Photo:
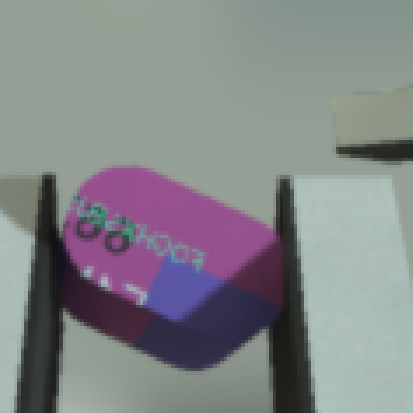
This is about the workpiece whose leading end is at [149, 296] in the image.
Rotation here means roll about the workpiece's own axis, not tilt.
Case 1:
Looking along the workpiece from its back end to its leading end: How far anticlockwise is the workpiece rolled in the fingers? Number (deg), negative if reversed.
-24
